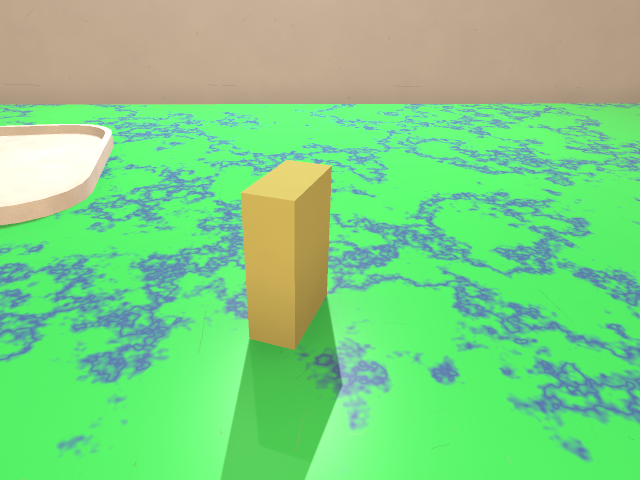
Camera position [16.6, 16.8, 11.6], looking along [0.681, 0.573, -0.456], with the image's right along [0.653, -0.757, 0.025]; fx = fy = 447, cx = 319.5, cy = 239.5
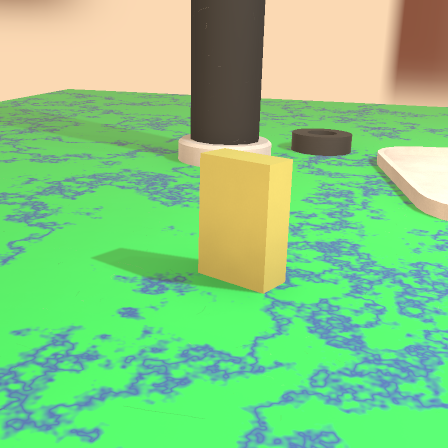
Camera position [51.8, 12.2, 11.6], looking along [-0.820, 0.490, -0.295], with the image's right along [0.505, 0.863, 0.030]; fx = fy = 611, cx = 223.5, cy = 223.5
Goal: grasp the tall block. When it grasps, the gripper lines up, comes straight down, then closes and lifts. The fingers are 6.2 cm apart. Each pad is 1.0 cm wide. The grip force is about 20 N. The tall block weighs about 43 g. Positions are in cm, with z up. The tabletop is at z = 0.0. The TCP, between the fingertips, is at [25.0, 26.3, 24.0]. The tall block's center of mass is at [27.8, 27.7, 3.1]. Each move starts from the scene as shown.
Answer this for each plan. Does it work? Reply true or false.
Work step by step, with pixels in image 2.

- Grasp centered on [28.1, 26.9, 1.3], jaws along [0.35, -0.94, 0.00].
Open fingertips: [188, 273] and [268, 241]
Their height above the table: 1.3 cm
Way in: clear.
The fingers overlap it by 4.8 cm from their tips.
Width at the pads: 1.8 cm
Once gripped, the pads press on it head-on.
Weight: about 43 g
Center of mass: [243, 218], 0.0 cm horizontally from the middle of where it's gripped
The pads can hold that.
Answer: true

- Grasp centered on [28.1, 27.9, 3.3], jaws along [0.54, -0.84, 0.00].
Open fingertips: [222, 233] and [275, 202]
Their height above the table: 3.3 cm
Way in: clear.
The fingers overlap it by 2.9 cm from their tips.
Width at the pads: 2.0 cm
Once gripped, the pads press on it head-on.
Weight: about 43 g
Center of mass: [243, 218], 0.4 cm horizontally from the middle of where it's gripped
The pads can hold that.
Answer: true

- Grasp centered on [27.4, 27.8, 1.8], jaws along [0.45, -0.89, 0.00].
Open fingertips: [205, 258] and [270, 226]
Their height above the table: 1.8 cm
Way in: clear.
The fingers overlap it by 4.4 cm from their tips.
Width at the pads: 1.9 cm
Once gripped, the pads press on it head-on.
Weight: about 43 g
Center of mass: [243, 218], 0.3 cm horizontally from the middle of where it's gripped
The pads can hold that.
Answer: true
